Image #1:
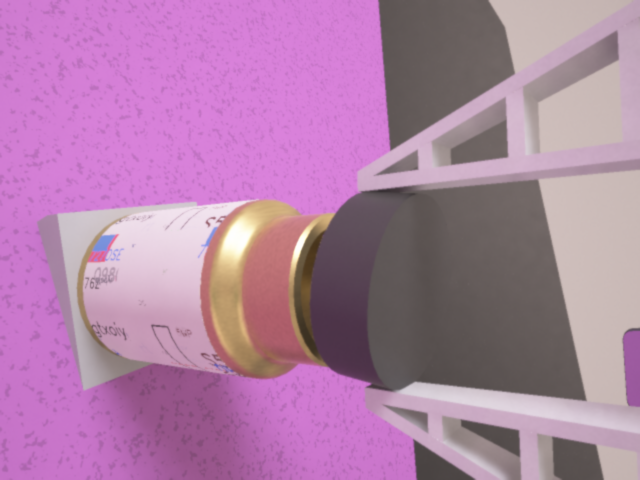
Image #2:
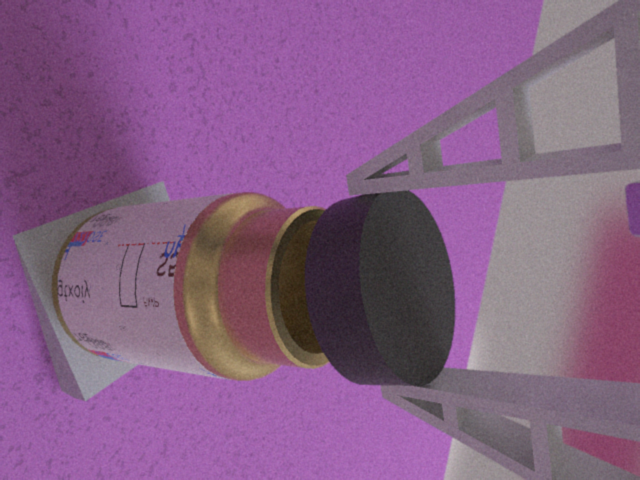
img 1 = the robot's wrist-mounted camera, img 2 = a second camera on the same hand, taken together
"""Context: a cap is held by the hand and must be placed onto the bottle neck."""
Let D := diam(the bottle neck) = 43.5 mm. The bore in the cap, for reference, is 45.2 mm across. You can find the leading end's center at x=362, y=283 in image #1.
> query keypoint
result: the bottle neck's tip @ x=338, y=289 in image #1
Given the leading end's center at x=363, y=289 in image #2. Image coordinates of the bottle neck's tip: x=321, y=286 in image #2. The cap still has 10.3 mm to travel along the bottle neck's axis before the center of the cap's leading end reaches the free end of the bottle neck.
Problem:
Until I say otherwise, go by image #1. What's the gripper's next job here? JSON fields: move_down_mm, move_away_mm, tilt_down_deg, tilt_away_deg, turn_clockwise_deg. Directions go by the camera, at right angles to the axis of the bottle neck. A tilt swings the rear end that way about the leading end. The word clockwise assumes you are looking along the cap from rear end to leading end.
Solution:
{"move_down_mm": 1.7, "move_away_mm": 4.2, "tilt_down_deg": -7, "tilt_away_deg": -1, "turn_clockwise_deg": 0}
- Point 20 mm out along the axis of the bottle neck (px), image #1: x=403, y=290
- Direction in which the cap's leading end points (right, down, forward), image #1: [-0.82, -0.09, 0.56]
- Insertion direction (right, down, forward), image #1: [-0.82, 0.04, 0.57]
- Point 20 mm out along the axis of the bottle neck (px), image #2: x=387, y=287
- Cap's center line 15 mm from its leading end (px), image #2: x=413, y=283
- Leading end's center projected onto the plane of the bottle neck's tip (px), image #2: x=330, y=288
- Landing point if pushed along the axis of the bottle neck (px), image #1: x=330, y=282

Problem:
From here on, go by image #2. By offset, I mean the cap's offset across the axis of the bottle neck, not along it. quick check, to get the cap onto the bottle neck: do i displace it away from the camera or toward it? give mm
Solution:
toward the camera, 4.5 mm

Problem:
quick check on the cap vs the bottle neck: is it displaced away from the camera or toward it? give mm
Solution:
away from the camera, 4.5 mm
